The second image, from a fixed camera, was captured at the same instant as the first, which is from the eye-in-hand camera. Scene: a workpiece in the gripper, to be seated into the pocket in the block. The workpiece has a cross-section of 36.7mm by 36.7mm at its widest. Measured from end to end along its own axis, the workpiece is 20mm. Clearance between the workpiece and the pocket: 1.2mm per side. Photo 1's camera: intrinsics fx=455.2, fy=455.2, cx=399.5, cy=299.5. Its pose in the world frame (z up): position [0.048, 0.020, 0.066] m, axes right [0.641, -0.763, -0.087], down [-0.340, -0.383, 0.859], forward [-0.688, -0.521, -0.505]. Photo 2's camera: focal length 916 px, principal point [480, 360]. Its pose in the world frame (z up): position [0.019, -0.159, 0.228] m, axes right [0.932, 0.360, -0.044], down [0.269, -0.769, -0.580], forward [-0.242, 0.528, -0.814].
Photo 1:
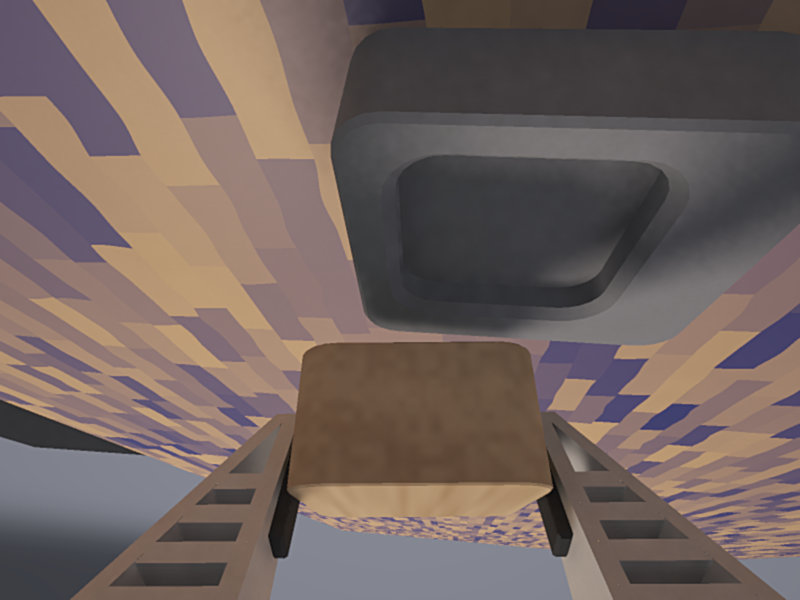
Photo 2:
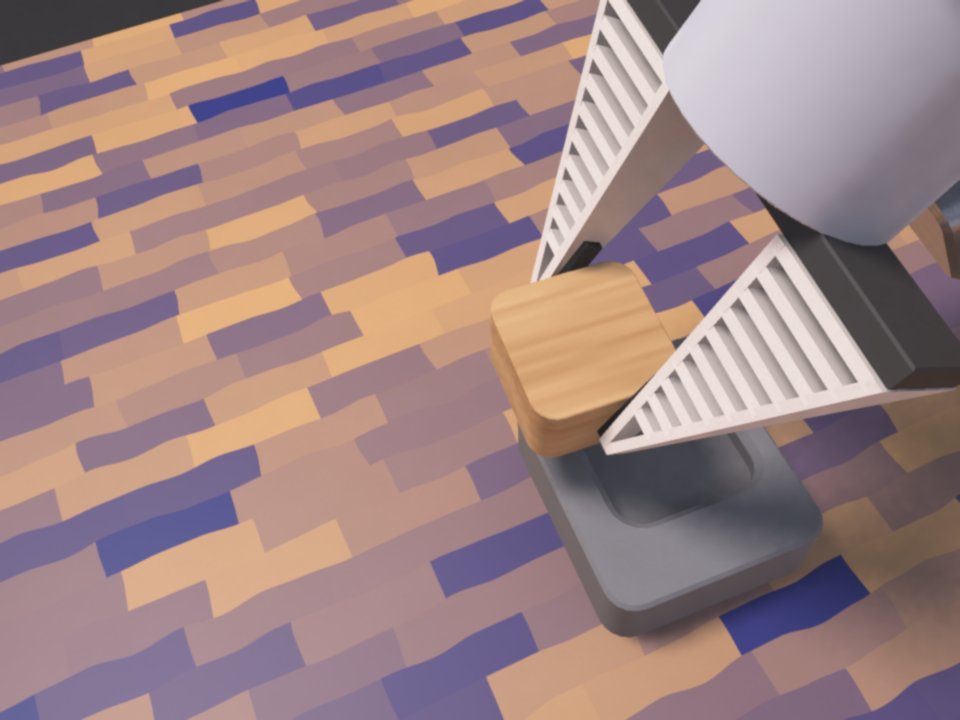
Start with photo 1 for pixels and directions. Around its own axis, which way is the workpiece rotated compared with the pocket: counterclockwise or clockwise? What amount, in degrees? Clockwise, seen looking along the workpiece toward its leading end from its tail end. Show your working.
Across its leading end, its midline runs from [315, 385] to [513, 384]
Matched to the pocket, that would run from [316, 386] to [514, 383]
So it's rolled about 1° clockwise
Answer: clockwise, 1 deg
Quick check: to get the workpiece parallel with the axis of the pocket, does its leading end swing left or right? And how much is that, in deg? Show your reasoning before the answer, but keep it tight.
Leading end at [414, 384]
20 mm back along its center line: [417, 501]
If it were straight, that would be at [406, 501]
The difference has a component of 11.2 px right
At about 6.12 px/mm, that's 11.2 / 6.12 = 1.8 mm
Its tail end leans asin(1.8 / 20) = 5° that way, so its leading end points left
Answer: right, 5 deg
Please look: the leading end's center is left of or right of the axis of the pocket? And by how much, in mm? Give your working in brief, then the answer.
Leading end at [414, 384], pocket at [512, 256]
Gap along the axis ≈ 17.2 mm
Pushed straight in, it lands at [420, 304]
Its miss has a component of 90.1 px left
Scale that way ≈ 5.41 px/mm
Offset = 90.1 / 5.41 = 16.7 mm
Answer: left, 16.7 mm
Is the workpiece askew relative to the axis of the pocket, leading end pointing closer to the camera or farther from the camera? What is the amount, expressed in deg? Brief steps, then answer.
Leading end at [414, 384]
20 mm back along its center line: [417, 501]
If it were straight, that would be at [406, 501]
The difference has a component of 0.1 px closer to the camera
At about 0.97 px/mm, that's 0.1 / 0.97 = 0.1 mm
Its tail end leans asin(0.1 / 20) = 0° that way
Answer: 0 deg
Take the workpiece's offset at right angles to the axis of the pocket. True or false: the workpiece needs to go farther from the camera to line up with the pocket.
False
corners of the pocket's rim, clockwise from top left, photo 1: [391, 163], [693, 173], [593, 318], [401, 307]
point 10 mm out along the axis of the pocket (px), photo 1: [515, 308]
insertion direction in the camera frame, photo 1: [0.09, -0.86, 0.51]
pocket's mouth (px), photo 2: [661, 439]
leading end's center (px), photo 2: [576, 379]
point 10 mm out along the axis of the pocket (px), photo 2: [666, 419]
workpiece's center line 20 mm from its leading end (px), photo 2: [584, 336]
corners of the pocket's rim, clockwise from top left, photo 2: [562, 405], [691, 359], [767, 475], [627, 529]
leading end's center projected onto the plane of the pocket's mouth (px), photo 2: [574, 415]
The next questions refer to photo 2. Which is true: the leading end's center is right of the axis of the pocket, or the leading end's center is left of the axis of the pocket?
left
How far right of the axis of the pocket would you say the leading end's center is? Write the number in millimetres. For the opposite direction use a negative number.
-23.5
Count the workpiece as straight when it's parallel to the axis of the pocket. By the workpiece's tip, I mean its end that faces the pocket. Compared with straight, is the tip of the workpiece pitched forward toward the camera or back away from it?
The tip is pitched back away from the camera.
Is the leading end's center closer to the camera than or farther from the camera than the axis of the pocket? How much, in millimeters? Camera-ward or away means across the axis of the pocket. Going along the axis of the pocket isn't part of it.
farther, 3.1 mm
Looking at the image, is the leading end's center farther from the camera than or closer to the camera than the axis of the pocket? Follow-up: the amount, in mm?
farther, 3.1 mm
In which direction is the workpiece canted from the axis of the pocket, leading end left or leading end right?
left
